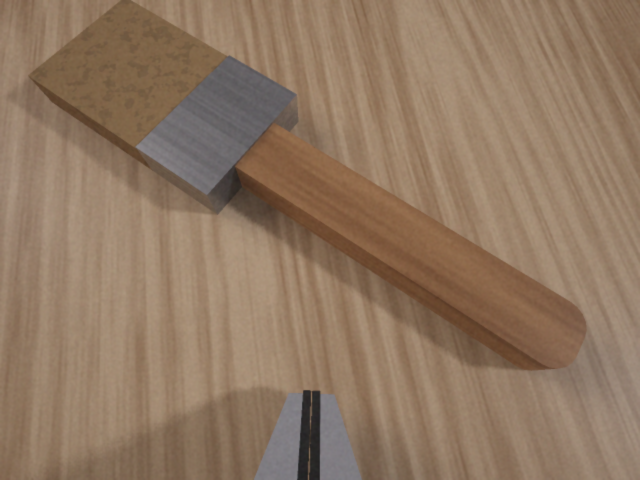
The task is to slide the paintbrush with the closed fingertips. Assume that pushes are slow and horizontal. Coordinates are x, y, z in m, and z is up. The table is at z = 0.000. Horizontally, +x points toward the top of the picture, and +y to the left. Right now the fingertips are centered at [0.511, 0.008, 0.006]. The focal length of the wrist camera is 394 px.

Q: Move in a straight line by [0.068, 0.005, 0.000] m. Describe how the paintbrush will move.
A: It slides, and turns counterclockwise by about 15° (seen from above).

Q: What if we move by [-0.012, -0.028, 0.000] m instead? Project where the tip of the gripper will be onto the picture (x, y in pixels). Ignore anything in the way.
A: [434, 469]

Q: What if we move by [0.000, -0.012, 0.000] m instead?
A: [360, 411]
